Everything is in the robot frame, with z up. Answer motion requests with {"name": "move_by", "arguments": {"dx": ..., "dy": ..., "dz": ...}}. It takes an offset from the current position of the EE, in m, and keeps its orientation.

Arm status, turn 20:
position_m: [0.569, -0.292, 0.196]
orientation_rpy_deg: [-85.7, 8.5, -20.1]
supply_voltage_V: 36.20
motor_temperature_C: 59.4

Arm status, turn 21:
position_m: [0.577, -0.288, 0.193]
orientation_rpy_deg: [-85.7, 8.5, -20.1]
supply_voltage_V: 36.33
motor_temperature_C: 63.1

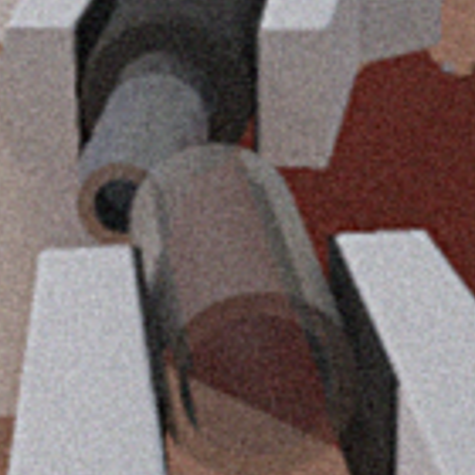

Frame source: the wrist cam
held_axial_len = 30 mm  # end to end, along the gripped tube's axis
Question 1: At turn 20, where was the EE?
[0.569, -0.292, 0.196]

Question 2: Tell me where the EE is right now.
[0.577, -0.288, 0.193]
